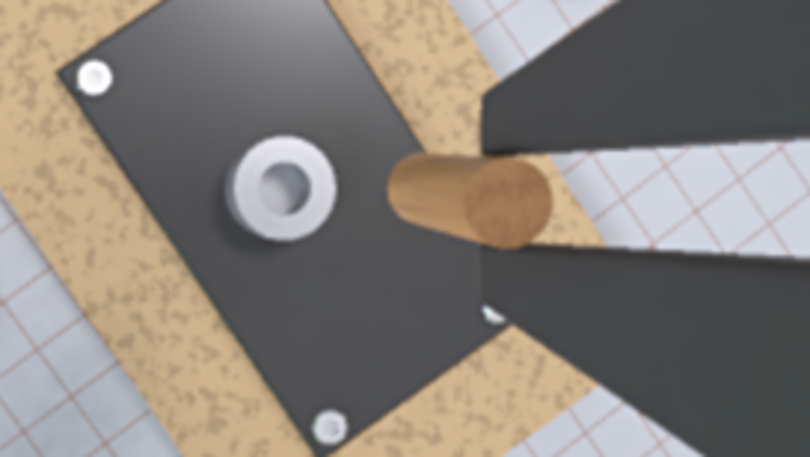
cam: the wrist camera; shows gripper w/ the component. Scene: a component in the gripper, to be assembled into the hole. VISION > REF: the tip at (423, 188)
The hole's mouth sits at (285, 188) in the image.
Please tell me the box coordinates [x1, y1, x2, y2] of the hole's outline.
[258, 161, 311, 215]

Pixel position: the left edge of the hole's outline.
(258, 188)

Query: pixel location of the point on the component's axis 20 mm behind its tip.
(472, 196)

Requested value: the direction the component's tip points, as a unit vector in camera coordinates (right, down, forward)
[-0.04, -0.05, 1.00]

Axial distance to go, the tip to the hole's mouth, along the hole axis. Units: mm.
Can't tell exactly from nearly end-on: roughly 71 to 96 mm. A look from the side would help.

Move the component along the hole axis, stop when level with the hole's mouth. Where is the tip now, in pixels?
(284, 192)

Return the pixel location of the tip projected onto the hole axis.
(424, 182)

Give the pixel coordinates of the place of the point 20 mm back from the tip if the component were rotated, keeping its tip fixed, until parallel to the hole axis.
(484, 187)

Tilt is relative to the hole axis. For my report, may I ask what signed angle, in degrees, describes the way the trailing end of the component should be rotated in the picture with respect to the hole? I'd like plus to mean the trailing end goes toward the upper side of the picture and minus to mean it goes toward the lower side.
+3°

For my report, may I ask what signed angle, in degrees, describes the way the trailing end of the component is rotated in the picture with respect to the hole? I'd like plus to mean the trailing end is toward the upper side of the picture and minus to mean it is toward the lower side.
-3°

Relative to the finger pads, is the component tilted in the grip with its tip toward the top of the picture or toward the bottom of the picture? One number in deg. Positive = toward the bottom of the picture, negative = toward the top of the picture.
-3

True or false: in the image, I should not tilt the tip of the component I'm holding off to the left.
False

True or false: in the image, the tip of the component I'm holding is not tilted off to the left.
True

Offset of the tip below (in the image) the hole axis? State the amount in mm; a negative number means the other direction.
+0.7

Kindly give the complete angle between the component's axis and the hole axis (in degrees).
5
